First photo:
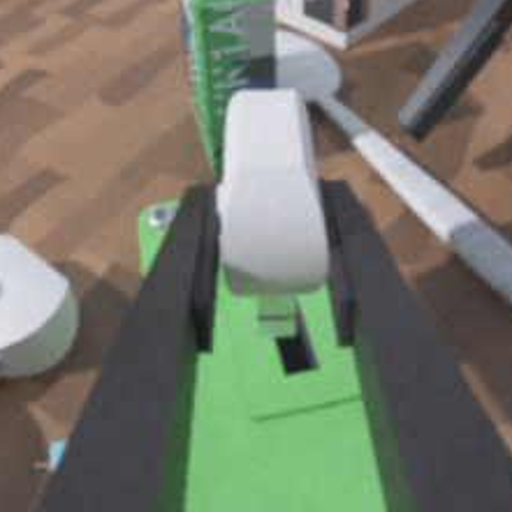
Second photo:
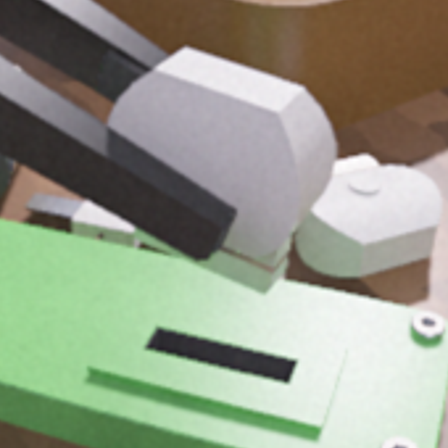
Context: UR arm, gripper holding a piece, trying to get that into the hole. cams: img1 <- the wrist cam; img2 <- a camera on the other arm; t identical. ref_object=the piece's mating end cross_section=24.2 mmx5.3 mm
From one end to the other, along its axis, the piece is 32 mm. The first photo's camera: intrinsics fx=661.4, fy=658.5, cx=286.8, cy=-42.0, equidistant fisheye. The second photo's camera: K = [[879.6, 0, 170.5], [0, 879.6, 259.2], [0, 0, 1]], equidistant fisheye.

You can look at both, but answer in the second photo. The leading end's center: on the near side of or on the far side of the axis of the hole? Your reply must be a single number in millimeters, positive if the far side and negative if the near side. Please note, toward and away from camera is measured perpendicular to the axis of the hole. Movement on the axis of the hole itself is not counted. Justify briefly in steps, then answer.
The second photo: leading end at (206, 258), hole at (220, 354)
The first photo: leading end at (274, 282), hole at (285, 317)
Let g be the gap along the axis, d the offset away from the second photo's camera, and s the offset to the right in the second photo
s ≈ -2.8 mm
In the second photo it looks 14.9 mm out along the axis: 0.73 g + 0.68 d + 0.01 s = 14.9
In the first photo it looks 6.0 mm out along the axis: 0.56 g - 0.41 d + 0.72 s = 6.0
Solving: g = 17.0 mm, d = 3.7 mm
Final answer: 3.7
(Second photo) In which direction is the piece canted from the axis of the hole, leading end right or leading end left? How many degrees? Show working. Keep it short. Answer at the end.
Leading end at (206, 258)
30 mm back along its center line: (227, 89)
If it were straight, that would be at (209, 83)
The difference has a component of 18.2 px right
At about 7.3 px/mm, that's 18.2 / 7.3 = 2.5 mm
Its rear end leans asin(2.5 / 30) = 5° that way, so its leading end points left
Final answer: 5° left
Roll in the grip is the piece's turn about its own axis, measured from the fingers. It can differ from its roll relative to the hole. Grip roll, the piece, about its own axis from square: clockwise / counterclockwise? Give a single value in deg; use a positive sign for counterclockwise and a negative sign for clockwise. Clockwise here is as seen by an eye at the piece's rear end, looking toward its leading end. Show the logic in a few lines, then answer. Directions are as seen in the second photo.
Across its leading end, its midline runs from (144, 231) to (272, 286)
Square in the fingers, that would run from (144, 231) to (272, 286)
So it's rolled about 0°
Final answer: 0
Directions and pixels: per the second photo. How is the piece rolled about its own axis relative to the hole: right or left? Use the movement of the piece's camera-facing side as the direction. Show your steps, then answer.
Across its leading end, its midline runs from (144, 231) to (272, 286)
Matched to the hole, that would run from (138, 238) to (276, 278)
So it's rolled about 10° left
Final answer: left
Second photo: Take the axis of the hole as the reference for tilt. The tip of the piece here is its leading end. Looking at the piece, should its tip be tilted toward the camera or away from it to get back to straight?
toward
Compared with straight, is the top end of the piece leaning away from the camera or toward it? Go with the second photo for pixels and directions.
Toward
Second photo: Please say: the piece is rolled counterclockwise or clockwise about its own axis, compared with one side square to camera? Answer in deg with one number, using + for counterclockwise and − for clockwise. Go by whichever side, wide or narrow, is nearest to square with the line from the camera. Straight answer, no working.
-24
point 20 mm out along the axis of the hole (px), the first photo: (284, 251)
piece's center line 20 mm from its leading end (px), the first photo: (270, 191)
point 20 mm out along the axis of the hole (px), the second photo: (224, 257)
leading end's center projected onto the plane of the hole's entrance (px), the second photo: (204, 339)
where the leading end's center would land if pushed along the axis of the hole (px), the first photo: (276, 336)
